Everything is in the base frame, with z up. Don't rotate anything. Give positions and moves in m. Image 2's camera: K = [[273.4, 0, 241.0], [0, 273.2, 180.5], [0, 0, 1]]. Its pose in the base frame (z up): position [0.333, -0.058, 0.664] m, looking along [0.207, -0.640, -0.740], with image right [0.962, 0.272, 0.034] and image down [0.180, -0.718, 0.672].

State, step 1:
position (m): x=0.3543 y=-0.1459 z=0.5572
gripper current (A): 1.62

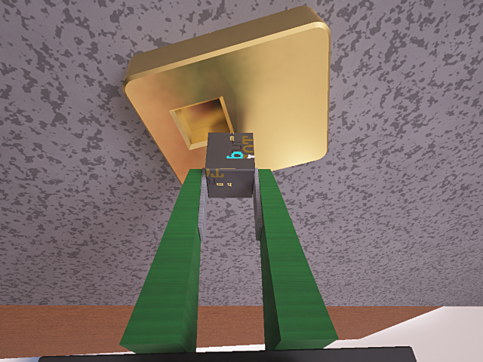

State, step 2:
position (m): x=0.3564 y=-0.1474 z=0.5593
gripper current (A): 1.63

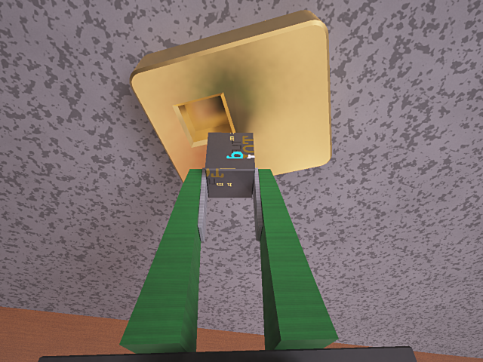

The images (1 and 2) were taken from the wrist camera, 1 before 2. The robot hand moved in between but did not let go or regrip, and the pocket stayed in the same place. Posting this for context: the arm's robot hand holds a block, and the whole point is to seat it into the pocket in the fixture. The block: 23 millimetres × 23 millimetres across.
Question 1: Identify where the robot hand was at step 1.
x=0.3543 y=-0.1459 z=0.5572

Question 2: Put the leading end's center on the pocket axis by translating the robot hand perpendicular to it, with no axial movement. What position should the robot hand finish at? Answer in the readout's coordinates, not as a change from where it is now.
x=0.3410 y=-0.1412 z=0.5593
